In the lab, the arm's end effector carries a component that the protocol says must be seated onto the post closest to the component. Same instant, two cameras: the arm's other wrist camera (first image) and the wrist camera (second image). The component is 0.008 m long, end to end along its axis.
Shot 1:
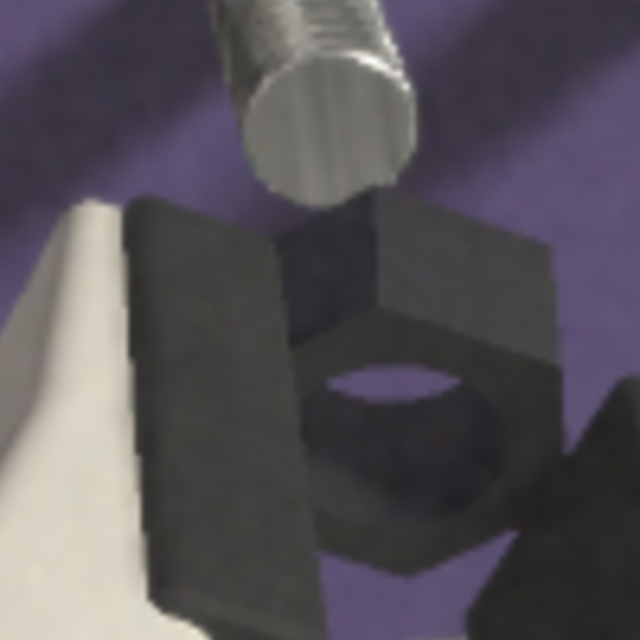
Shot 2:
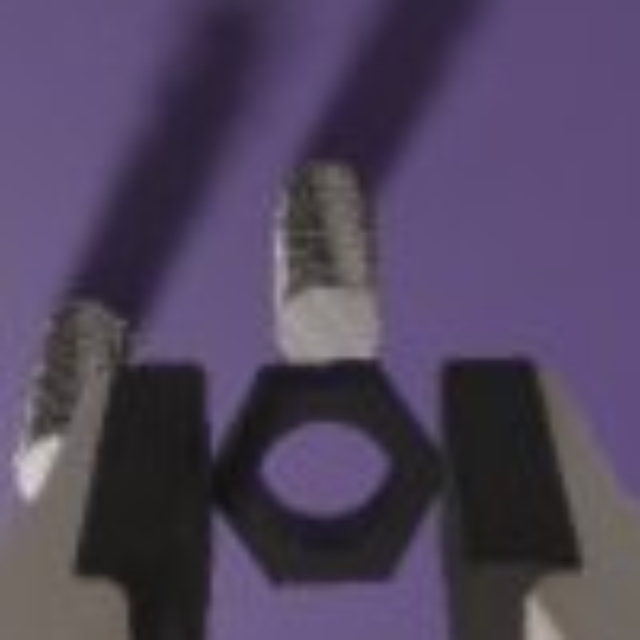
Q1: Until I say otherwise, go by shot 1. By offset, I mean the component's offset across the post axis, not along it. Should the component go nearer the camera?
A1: Yes
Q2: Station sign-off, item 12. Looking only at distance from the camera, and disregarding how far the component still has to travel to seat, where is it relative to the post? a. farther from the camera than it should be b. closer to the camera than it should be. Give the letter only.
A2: a
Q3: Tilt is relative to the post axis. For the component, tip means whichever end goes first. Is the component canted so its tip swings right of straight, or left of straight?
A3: Right
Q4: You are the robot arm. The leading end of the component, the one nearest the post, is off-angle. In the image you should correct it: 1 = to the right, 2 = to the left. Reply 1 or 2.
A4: 2
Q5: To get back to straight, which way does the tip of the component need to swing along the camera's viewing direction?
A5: Away from the camera
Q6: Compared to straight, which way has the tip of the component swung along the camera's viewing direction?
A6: Toward the camera
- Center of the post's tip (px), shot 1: [331, 132]
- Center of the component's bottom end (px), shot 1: [391, 322]
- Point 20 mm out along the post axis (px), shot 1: [385, 309]
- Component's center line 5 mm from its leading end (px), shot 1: [393, 395]
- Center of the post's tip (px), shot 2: [327, 330]
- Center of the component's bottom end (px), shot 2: [324, 453]
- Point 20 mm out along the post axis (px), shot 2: [330, 456]
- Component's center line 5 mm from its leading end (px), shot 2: [324, 473]
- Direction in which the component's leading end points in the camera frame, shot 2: [0.02, -0.25, 0.97]
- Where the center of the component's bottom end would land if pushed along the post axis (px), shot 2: [321, 326]
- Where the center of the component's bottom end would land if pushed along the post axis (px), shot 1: [336, 142]
